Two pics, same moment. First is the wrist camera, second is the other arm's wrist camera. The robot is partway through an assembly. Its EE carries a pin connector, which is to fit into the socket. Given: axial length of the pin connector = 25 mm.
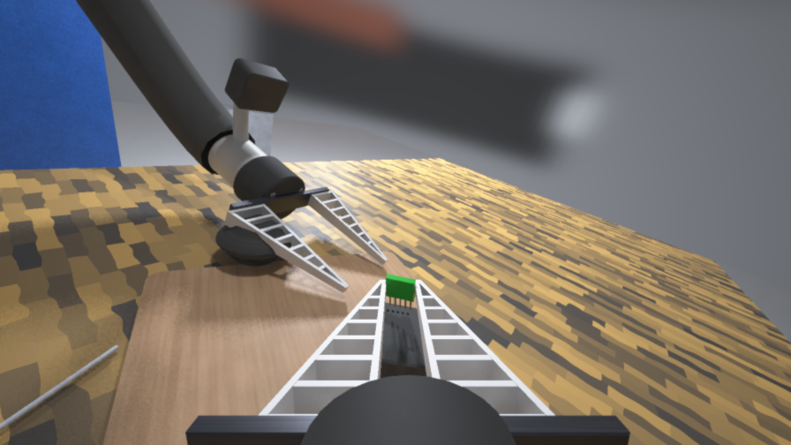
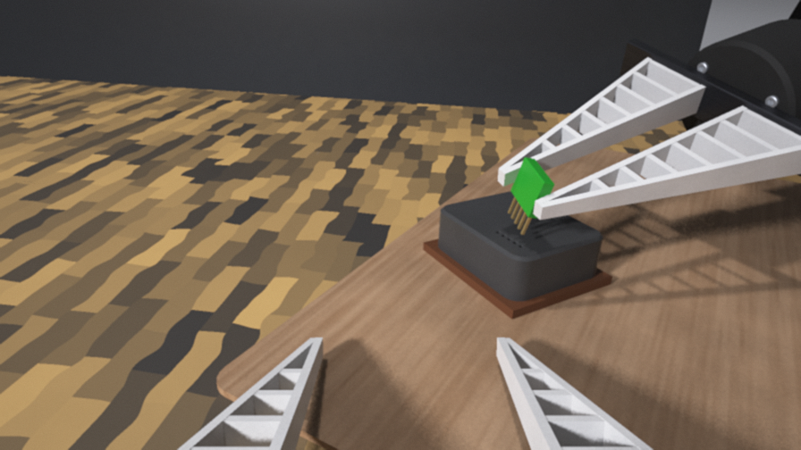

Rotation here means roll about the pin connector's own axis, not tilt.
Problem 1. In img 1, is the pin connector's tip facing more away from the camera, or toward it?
away
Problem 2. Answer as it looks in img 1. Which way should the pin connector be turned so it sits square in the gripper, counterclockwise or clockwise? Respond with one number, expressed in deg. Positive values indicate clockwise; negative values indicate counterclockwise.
-17
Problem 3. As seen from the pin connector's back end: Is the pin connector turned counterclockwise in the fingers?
no
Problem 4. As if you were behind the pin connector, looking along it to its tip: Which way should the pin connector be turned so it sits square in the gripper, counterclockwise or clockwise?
counterclockwise
